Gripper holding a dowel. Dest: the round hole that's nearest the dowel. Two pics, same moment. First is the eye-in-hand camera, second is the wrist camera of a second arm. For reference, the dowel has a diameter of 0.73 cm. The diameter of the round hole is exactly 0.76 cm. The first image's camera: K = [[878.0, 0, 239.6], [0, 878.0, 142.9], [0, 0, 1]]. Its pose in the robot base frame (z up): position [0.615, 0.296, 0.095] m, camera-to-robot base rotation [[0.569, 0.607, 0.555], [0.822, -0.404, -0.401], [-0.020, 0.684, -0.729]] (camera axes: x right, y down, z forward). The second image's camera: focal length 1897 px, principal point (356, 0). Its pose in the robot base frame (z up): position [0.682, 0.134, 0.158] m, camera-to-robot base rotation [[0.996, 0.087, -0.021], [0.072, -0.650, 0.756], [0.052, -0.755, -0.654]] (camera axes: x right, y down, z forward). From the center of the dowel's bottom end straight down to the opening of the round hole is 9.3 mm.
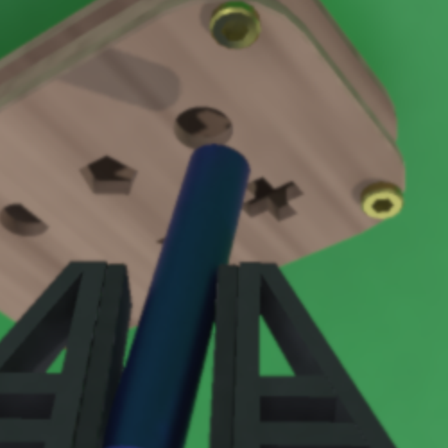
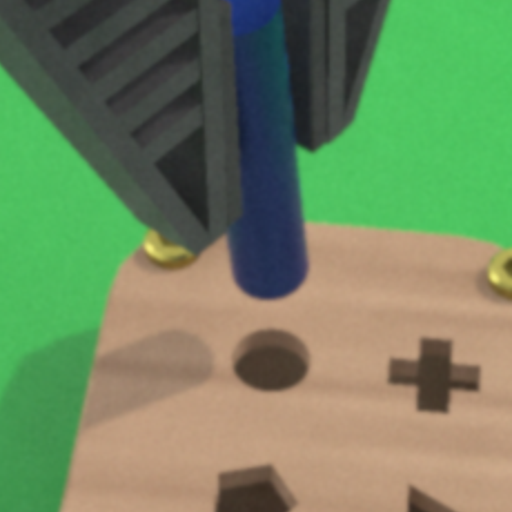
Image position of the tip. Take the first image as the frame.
(219, 166)
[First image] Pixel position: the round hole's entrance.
(203, 129)
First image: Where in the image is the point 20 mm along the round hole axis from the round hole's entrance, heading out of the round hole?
(194, 251)
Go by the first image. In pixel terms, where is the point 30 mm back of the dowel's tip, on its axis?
(157, 392)
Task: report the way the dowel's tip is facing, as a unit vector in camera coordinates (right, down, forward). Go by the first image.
[0.17, -0.68, 0.72]
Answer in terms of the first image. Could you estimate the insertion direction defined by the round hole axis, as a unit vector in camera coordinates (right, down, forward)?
[0.02, -0.68, 0.73]
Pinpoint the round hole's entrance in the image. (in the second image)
(271, 359)
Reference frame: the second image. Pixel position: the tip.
(270, 267)
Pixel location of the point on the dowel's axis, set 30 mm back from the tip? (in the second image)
(242, 61)
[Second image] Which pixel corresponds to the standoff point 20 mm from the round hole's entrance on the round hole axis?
(276, 217)
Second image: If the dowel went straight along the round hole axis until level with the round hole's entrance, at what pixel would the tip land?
(268, 330)
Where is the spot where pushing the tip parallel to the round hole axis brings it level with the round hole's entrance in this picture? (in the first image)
(222, 114)
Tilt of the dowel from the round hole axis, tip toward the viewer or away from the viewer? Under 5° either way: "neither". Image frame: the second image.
Away
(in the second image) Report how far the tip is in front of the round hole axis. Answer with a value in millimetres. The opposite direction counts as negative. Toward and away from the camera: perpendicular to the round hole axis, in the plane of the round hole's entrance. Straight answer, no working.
-3.5
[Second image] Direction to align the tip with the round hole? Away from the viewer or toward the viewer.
Toward
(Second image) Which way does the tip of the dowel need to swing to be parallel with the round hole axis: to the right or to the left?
Left
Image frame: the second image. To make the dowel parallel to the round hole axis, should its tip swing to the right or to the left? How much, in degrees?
Left, 5°
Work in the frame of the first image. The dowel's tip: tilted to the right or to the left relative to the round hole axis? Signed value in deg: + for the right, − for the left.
9
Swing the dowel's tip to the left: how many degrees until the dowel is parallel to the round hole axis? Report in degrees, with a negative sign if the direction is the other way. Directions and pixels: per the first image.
9
